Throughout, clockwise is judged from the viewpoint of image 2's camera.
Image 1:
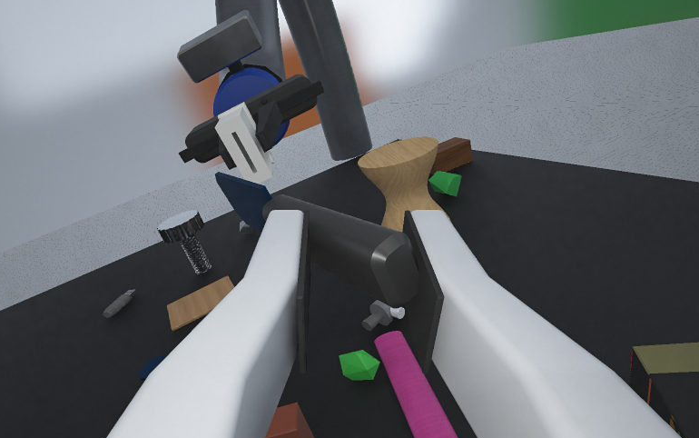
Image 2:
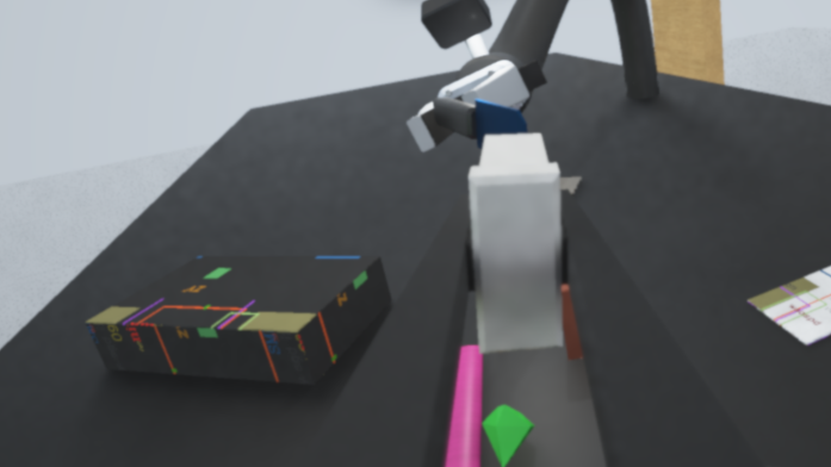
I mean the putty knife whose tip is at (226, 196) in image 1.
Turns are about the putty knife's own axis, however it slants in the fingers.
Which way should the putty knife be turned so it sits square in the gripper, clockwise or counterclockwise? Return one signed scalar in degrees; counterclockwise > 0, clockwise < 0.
28
